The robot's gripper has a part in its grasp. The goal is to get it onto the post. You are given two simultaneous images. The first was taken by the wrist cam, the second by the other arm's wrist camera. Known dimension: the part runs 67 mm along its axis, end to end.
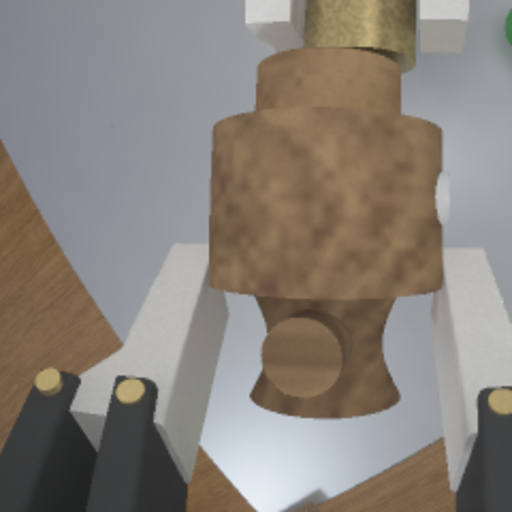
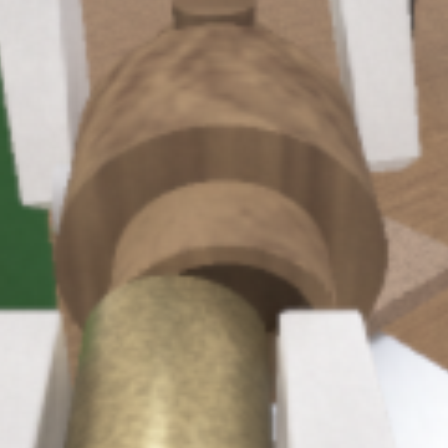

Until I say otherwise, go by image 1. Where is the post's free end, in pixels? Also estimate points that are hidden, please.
[359, 63]
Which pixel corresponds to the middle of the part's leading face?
[329, 70]
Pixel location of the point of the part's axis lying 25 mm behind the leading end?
[326, 190]
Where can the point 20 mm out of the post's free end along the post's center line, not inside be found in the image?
[356, 159]
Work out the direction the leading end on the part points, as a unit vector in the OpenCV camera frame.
[0.01, -1.00, 0.08]
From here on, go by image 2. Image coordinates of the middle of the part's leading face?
[223, 337]
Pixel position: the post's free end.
[175, 348]
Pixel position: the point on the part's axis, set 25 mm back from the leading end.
[219, 221]
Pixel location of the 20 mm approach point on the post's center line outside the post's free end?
[180, 255]
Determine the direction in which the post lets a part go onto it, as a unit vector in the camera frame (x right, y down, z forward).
[0.00, 0.56, -0.83]
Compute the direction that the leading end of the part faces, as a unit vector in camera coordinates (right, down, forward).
[0.02, 0.59, -0.81]
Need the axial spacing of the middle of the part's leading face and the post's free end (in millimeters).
1.5
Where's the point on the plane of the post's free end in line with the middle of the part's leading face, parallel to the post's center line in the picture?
[223, 345]
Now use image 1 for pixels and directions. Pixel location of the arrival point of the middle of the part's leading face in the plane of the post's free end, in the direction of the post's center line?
[329, 63]
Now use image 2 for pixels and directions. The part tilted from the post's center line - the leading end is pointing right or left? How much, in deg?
1.4 degrees right
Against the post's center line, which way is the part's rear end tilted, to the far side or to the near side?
near side
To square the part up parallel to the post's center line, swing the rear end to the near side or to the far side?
far side
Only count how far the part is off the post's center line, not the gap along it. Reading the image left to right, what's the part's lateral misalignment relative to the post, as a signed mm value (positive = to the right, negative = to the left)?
+6.1 mm
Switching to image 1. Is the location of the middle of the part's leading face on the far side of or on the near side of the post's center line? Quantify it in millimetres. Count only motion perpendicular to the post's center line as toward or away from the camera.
0.3 mm to the far side
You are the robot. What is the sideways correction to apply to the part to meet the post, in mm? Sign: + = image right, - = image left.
+6.2 mm
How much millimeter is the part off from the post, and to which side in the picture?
6.2 mm to the left
